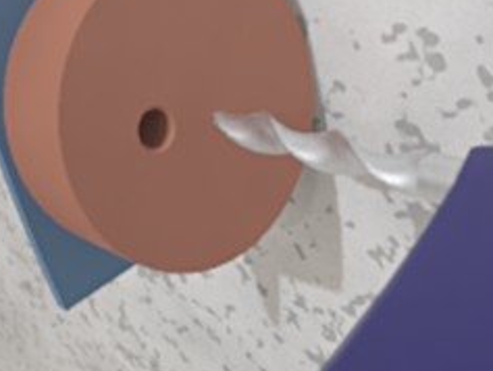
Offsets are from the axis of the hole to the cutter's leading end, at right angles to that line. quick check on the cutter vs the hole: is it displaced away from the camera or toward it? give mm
away from the camera, 12.0 mm
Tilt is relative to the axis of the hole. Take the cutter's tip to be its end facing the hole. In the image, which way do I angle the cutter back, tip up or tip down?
Tip down
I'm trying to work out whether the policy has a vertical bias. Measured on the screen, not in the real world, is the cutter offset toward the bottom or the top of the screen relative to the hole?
Top
